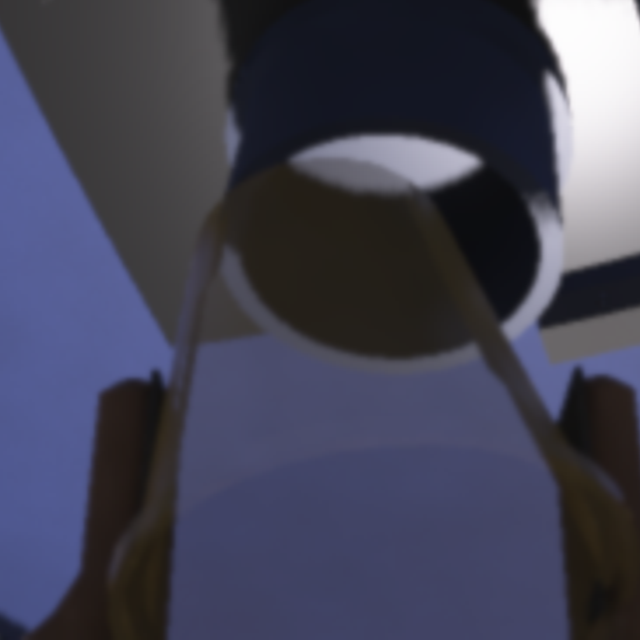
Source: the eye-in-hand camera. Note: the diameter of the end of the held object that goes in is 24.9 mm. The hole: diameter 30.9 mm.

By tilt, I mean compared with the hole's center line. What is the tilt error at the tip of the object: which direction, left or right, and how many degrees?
Left, 11°

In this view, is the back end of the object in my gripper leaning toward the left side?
No

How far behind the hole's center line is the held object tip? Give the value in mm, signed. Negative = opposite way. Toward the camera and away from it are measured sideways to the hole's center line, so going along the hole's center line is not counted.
-3

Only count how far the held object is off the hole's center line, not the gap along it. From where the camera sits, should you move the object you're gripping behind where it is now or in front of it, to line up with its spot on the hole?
Behind

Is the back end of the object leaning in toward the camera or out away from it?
toward

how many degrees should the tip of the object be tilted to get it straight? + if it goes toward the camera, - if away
+5°

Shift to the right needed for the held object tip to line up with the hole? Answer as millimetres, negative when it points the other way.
+7

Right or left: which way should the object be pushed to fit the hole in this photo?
It should be pushed to the right.
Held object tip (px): [321, 261]
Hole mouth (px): [388, 255]
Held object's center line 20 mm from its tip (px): [343, 395]
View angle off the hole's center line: 41°
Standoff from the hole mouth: 5 mm
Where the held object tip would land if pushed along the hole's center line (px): [327, 227]
